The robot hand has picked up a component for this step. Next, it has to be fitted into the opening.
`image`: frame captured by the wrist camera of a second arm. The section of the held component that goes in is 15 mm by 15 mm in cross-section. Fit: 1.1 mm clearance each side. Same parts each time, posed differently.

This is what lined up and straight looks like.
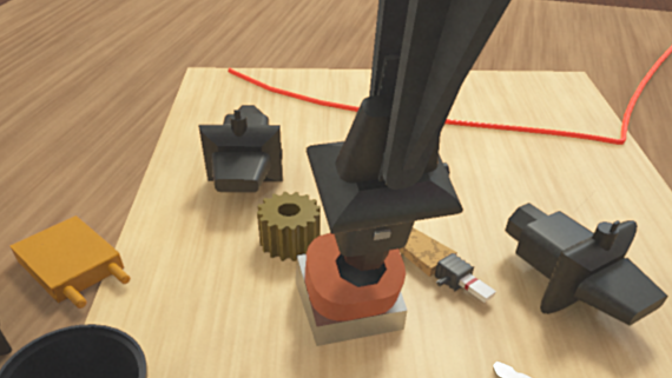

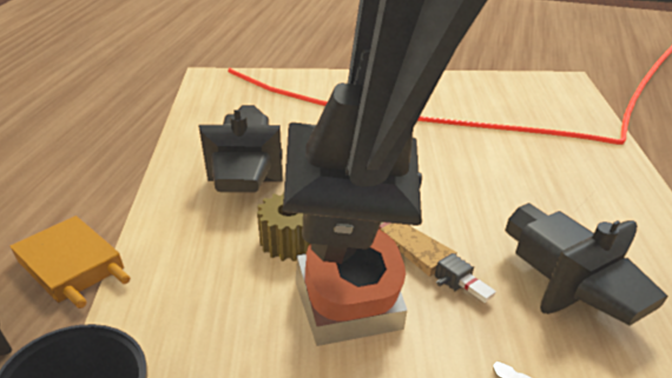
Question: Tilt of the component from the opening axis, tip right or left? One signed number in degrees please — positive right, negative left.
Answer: -4
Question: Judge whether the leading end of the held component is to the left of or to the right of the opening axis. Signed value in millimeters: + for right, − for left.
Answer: -11.0
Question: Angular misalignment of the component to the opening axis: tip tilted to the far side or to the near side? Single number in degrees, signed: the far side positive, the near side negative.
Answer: +1
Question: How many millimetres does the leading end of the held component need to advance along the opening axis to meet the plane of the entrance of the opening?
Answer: 9.4 mm

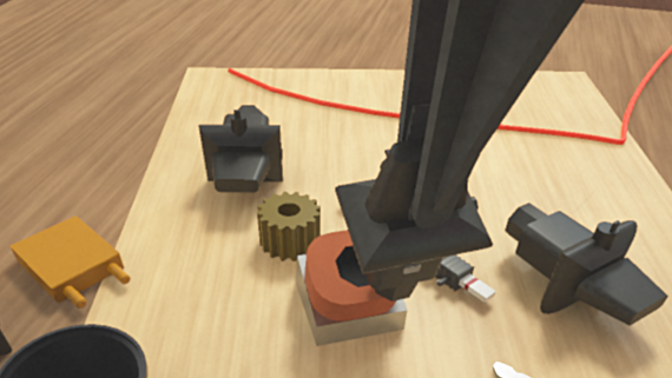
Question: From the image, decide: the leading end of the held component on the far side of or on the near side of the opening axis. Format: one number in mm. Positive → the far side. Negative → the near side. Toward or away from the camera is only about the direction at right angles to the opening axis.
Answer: -4.5
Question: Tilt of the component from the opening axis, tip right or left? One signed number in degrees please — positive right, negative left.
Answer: +3
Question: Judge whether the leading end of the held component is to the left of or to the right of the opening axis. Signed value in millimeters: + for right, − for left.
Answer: +12.6
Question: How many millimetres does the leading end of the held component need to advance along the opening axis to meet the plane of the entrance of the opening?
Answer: 2.5 mm
